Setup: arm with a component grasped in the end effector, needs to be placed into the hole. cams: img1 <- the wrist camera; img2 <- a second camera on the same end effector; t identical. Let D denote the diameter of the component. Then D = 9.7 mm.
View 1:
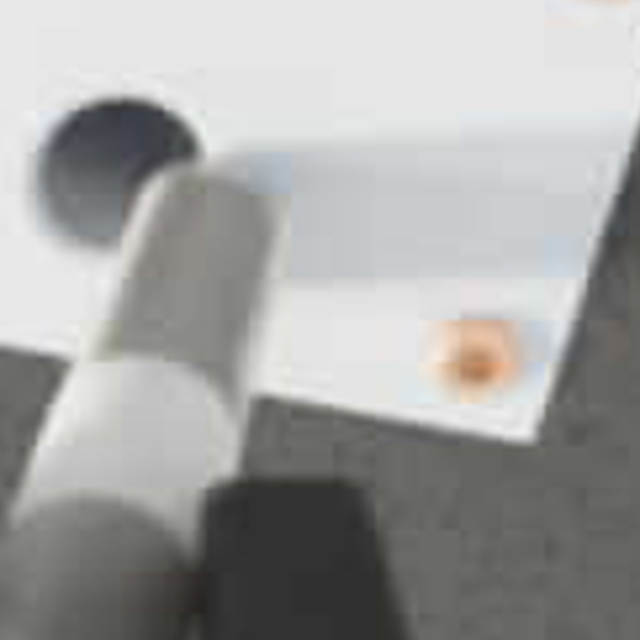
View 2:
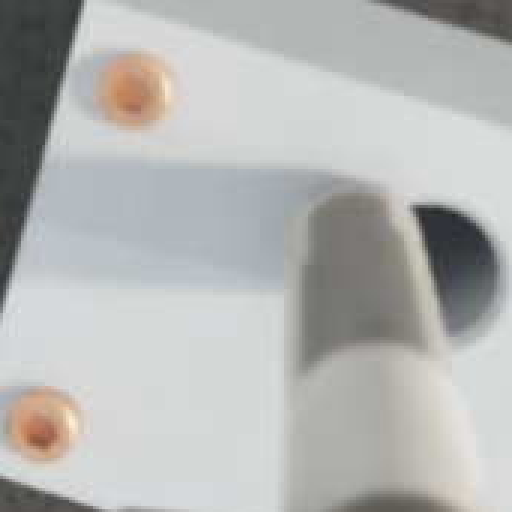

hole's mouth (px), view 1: (124, 181)
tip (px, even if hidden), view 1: (214, 225)
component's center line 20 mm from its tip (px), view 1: (167, 368)
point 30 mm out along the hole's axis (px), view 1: (136, 406)
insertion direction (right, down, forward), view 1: [0.00, -0.46, 0.89]
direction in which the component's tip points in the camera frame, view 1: [0.18, -0.45, 0.87]
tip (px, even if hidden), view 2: (353, 239)
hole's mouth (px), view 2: (426, 276)
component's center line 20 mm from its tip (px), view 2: (366, 360)
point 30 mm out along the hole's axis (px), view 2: (376, 487)
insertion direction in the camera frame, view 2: [0.07, -0.14, 0.99]
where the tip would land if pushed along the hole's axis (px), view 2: (354, 235)
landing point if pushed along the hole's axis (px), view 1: (213, 219)

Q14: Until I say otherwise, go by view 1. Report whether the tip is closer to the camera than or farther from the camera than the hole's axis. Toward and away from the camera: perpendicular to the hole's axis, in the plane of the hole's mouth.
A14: farther

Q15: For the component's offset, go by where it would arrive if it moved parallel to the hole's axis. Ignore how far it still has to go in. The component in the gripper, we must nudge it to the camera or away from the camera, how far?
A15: To the camera, 3.1 mm.

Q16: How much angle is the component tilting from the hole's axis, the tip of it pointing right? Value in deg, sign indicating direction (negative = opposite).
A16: 10

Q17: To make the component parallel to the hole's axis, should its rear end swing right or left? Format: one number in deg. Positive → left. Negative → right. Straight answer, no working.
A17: -10
